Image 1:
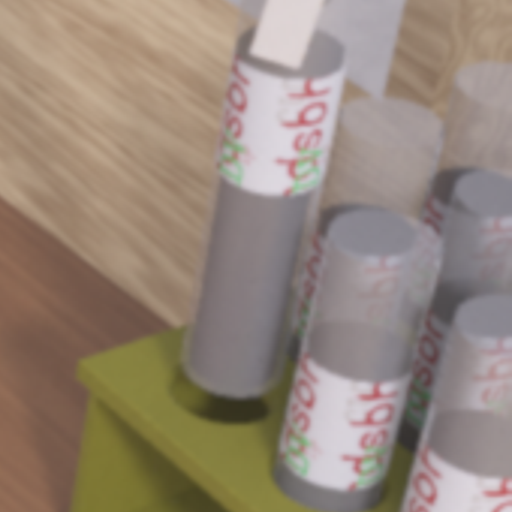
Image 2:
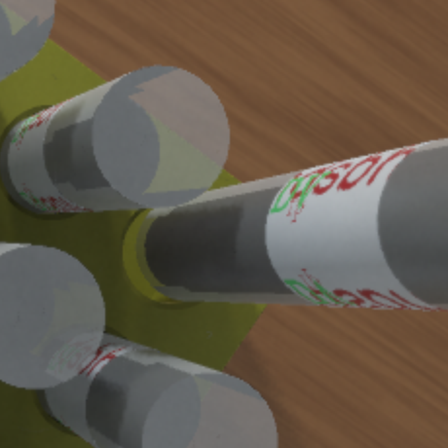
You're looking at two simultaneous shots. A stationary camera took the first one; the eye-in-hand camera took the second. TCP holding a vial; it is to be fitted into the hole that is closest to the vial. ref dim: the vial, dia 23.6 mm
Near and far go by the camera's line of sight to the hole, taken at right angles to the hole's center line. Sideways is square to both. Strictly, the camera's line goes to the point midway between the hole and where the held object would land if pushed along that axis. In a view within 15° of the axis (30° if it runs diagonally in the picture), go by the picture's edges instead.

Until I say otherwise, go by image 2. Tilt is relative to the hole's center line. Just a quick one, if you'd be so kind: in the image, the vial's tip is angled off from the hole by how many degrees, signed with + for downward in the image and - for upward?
+3.6°
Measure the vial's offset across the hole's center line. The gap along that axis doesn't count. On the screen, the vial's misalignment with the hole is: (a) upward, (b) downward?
(a) upward
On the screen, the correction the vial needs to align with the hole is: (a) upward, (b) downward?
(b) downward
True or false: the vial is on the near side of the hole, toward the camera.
True
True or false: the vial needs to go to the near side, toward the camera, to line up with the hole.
False
